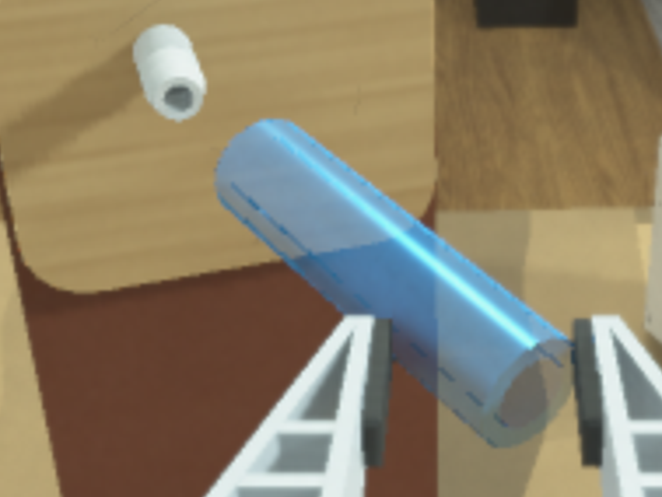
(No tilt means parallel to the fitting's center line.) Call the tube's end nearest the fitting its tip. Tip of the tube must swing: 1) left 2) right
2
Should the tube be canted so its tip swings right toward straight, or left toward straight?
Right
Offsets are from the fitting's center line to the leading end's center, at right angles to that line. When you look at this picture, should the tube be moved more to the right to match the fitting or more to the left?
left
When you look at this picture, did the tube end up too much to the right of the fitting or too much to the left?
right
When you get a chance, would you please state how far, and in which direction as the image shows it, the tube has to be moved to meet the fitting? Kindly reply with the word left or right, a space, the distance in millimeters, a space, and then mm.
left 5.8 mm
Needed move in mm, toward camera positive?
2.7 mm
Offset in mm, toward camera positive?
-2.7 mm
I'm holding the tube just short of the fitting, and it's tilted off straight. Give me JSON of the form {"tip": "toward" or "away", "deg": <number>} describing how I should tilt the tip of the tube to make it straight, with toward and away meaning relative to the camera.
{"tip": "away", "deg": 9}
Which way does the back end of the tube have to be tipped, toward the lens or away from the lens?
Toward the lens
